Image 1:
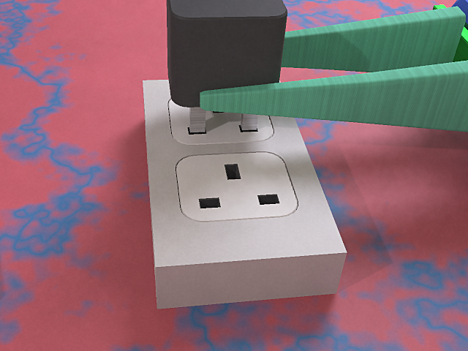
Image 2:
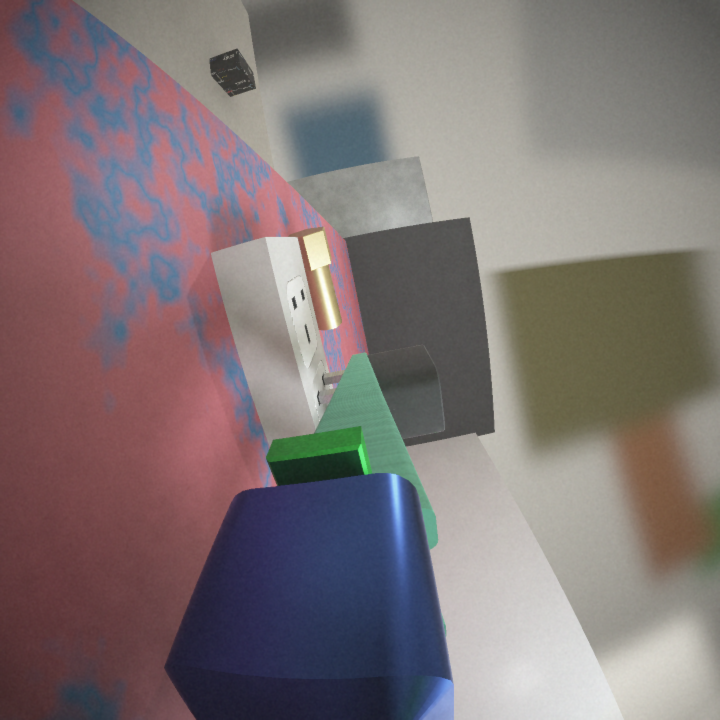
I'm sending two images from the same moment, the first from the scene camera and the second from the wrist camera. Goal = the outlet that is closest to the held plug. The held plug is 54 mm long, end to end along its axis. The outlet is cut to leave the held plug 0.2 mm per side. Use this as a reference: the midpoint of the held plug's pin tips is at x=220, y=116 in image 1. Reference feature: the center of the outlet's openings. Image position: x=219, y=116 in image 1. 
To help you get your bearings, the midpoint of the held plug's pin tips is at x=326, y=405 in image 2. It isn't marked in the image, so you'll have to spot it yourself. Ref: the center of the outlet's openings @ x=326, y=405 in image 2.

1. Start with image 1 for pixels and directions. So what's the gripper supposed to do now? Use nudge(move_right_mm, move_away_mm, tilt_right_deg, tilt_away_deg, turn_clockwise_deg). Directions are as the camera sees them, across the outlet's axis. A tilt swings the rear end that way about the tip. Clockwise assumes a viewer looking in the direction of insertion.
nudge(-0.1, 0.1, 0, 0, 0)
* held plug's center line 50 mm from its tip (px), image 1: x=225, y=8
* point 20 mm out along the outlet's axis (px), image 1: x=221, y=76
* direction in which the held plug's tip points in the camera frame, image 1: [-0.06, 0.76, 0.65]
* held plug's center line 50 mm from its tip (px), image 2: x=425, y=386
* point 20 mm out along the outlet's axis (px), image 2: x=365, y=398
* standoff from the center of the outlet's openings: 0.2 mm
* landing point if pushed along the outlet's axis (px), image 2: x=325, y=405
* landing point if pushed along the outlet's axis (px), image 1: x=220, y=116
